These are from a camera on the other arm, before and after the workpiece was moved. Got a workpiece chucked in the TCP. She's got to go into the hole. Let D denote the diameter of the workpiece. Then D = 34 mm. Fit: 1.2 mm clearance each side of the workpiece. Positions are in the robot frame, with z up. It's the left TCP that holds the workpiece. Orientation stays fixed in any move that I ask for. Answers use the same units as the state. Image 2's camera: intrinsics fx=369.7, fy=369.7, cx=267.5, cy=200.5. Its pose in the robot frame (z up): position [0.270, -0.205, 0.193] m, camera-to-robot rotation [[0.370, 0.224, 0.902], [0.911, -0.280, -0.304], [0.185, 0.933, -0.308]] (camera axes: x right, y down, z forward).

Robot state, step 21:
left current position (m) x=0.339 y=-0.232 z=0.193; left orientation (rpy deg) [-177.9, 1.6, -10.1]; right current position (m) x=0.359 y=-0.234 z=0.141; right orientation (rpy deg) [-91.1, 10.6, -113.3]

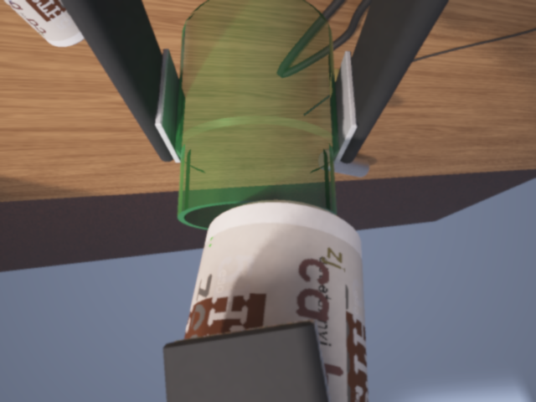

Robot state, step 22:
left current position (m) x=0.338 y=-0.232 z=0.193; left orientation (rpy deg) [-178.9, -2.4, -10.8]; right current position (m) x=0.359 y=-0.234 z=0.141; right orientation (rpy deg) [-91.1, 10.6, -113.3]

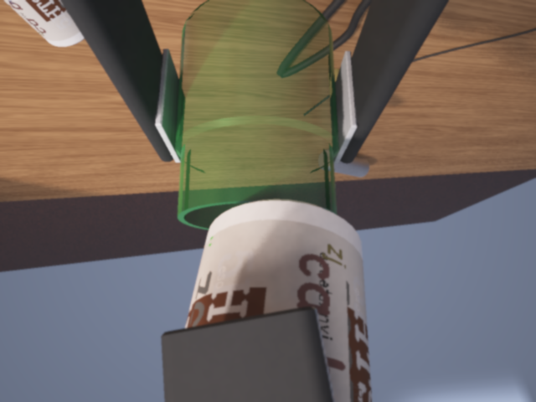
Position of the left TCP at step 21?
x=0.339 y=-0.232 z=0.193
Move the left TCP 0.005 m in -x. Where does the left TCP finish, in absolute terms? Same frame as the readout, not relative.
x=0.333 y=-0.232 z=0.193
